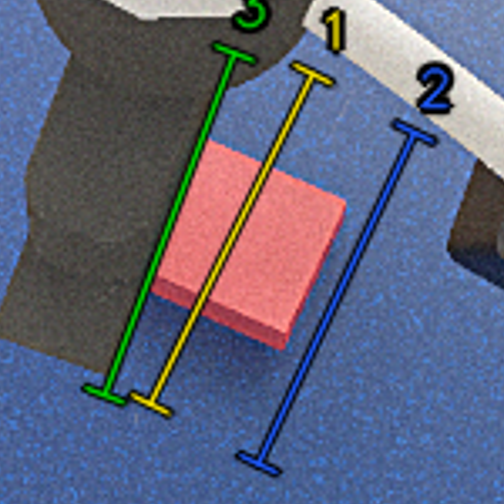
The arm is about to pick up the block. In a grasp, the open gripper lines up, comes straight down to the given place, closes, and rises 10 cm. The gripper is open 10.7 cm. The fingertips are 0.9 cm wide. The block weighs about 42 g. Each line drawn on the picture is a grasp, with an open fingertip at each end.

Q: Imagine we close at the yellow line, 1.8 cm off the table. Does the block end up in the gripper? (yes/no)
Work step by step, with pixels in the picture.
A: Open fingertips: [150, 404] and [312, 74]
Way in: clear.
The fingers overlap it by 0.4 cm from their tips.
Width at the pads: 4.1 cm
Once gripped, the pads press on it head-on.
Weight: about 42 g
Center of mass: [234, 241], 0.0 cm horizontally from the middle of where it's gripped
The pads can hold that.
Answer: yes
